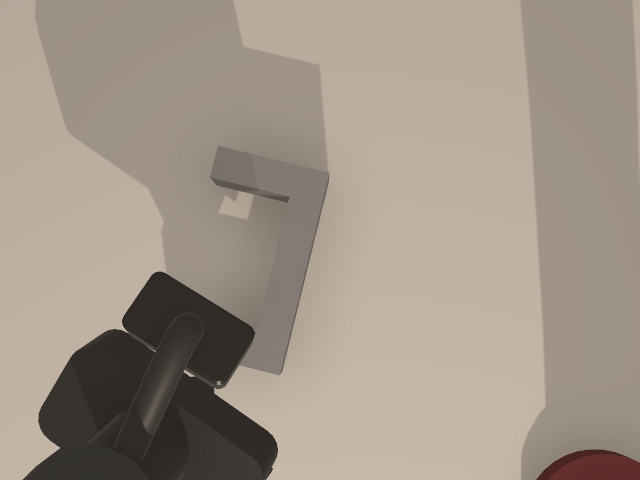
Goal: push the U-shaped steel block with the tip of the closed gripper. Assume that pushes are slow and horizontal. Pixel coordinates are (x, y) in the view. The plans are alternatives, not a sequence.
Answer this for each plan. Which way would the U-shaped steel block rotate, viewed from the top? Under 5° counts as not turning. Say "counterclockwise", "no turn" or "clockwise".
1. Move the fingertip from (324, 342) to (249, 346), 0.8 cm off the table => clockwise
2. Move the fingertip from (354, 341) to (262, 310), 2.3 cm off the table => clockwise
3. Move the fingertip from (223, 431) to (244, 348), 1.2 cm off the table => no turn
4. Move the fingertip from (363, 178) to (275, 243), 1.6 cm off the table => counterclockwise
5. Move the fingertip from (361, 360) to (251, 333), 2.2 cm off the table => clockwise
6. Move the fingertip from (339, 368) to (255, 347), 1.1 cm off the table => clockwise
